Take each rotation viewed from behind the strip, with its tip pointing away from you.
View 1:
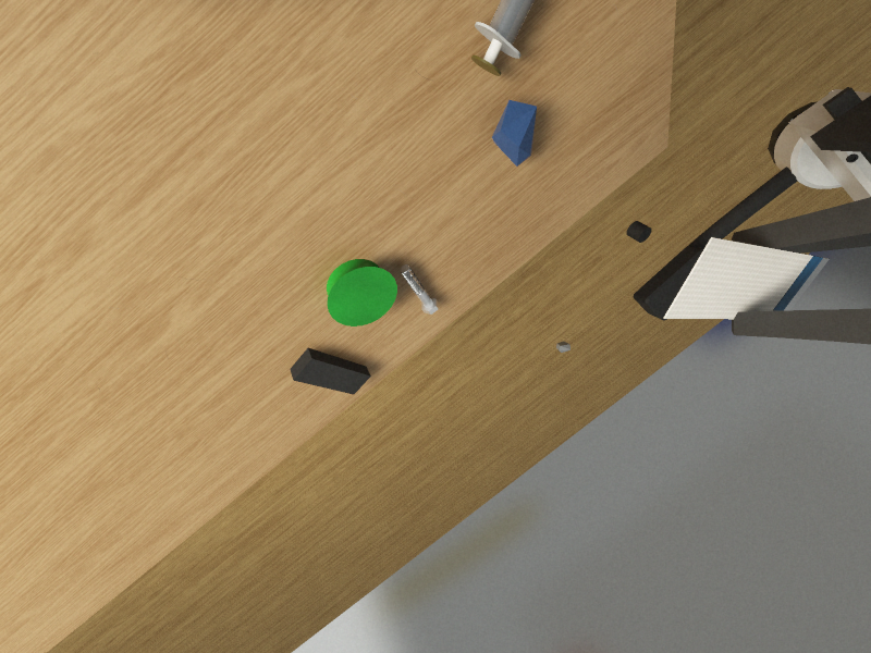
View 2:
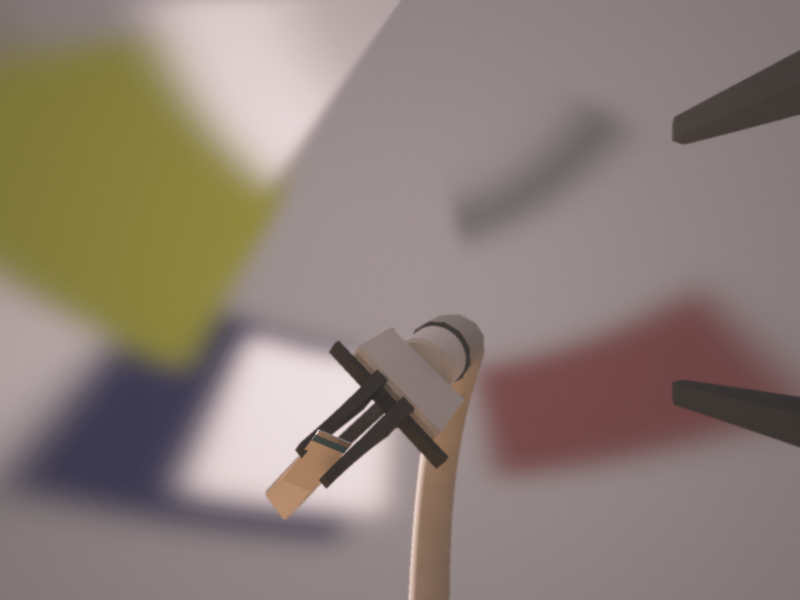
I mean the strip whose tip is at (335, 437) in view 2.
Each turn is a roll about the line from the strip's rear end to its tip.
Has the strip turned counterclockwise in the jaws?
no
